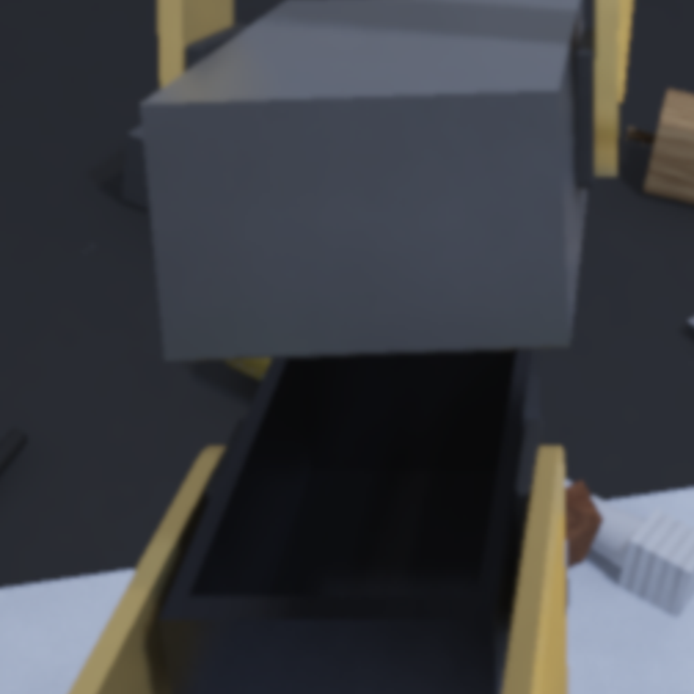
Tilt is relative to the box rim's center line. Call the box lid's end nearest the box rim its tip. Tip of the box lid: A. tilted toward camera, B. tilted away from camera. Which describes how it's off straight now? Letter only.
A

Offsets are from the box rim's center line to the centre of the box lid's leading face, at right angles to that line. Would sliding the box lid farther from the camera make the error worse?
Yes

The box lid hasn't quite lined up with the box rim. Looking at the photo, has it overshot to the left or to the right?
It has overshot to the right.

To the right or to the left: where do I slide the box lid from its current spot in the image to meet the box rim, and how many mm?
To the left, 6.1 mm
